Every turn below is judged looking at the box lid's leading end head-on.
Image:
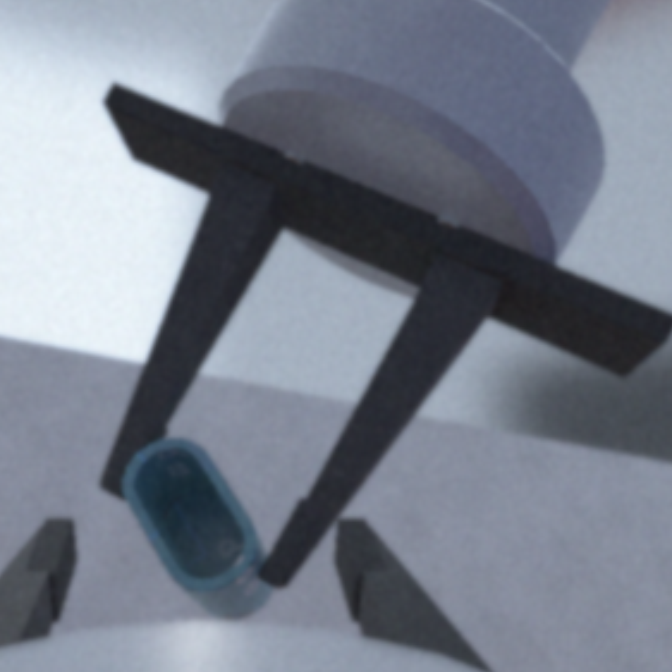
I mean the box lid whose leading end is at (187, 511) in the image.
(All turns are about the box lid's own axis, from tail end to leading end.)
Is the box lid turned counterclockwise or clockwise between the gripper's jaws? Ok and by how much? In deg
28 degrees clockwise
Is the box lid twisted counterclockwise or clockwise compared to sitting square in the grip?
Clockwise
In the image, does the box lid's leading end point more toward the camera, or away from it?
Toward
